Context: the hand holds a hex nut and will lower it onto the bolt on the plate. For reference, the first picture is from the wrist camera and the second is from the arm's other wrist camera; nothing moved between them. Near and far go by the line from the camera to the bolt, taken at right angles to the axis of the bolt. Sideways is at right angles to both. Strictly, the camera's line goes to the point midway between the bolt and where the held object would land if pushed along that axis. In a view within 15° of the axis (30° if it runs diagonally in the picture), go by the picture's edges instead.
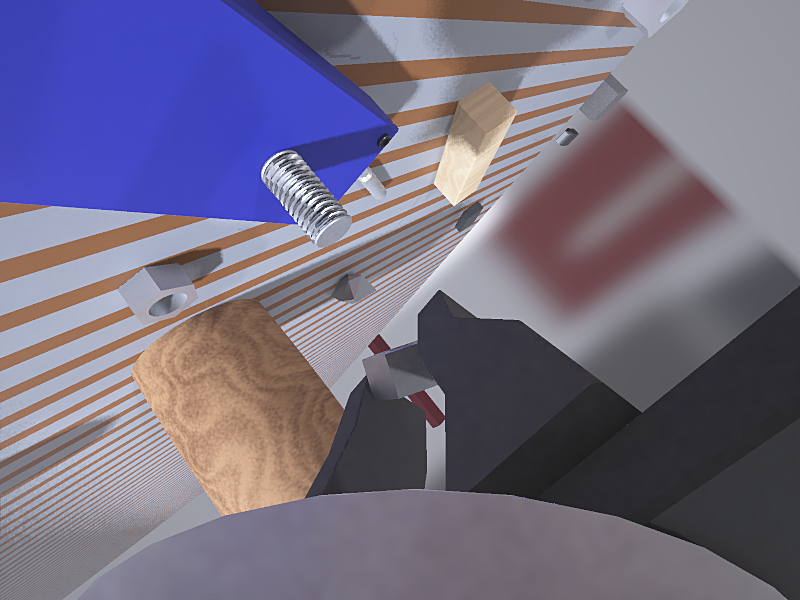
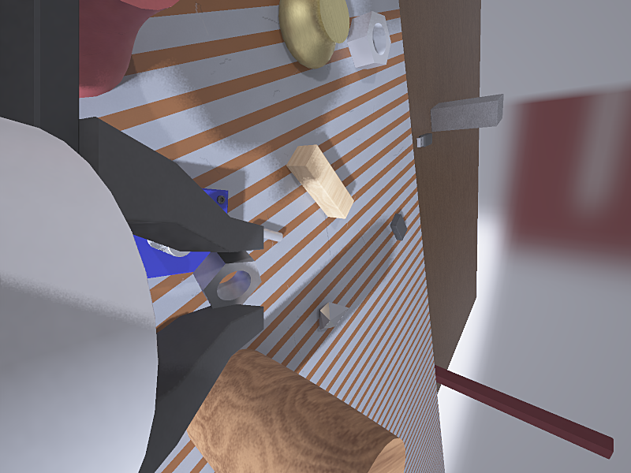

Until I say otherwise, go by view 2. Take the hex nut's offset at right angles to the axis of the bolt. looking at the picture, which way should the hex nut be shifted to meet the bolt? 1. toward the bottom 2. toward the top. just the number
2

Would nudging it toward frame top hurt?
No

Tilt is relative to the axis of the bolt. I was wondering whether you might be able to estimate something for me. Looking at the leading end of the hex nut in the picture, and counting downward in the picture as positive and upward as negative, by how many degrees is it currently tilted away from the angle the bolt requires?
-21°

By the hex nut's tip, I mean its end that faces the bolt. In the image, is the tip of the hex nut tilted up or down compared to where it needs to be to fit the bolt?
up

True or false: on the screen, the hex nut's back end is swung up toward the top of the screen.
False

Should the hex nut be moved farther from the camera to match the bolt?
No
